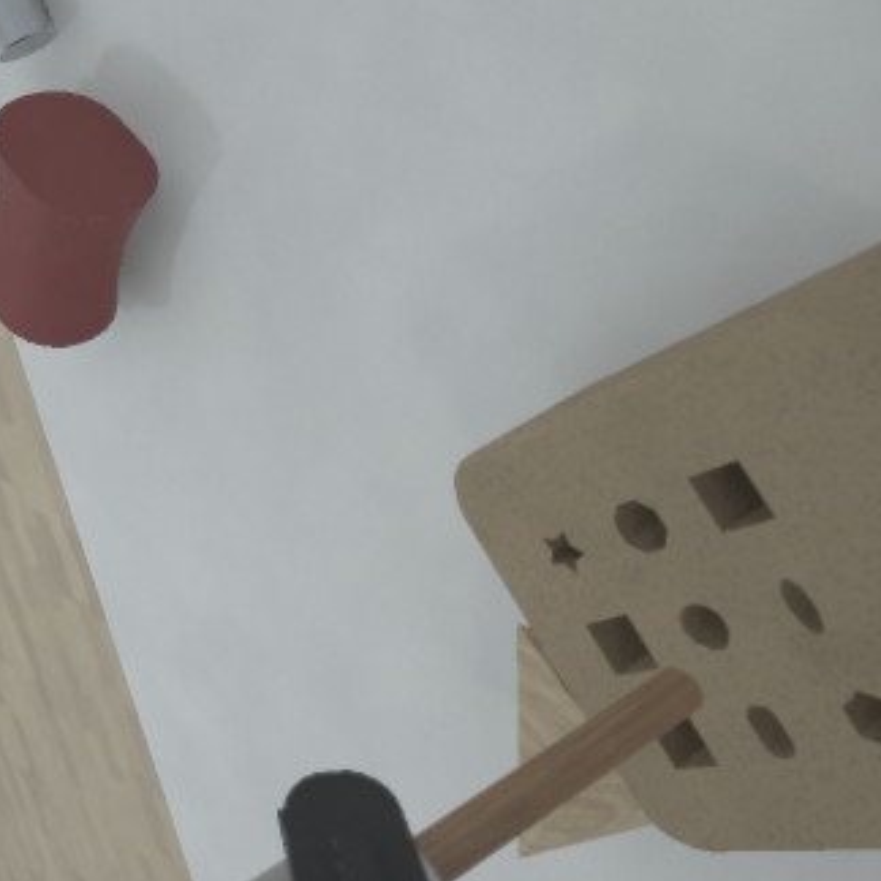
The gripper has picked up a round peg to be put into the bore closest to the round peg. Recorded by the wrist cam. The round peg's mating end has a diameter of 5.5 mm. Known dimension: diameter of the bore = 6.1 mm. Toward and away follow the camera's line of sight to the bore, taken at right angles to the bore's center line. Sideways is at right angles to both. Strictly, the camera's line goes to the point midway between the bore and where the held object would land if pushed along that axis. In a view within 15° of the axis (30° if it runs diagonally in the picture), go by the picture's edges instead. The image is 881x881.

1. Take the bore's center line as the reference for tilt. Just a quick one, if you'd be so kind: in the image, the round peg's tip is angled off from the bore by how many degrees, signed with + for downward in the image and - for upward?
+2.8°
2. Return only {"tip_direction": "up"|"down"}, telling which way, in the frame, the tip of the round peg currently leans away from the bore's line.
{"tip_direction": "down"}
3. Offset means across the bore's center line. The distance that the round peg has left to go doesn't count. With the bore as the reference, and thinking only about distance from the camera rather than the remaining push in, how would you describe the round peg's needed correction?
Further from the camera
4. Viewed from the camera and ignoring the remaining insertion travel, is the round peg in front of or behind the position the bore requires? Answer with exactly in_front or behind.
in_front
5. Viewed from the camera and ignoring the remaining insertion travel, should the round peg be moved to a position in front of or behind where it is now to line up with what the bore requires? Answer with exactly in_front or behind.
behind
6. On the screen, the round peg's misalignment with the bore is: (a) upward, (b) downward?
(b) downward
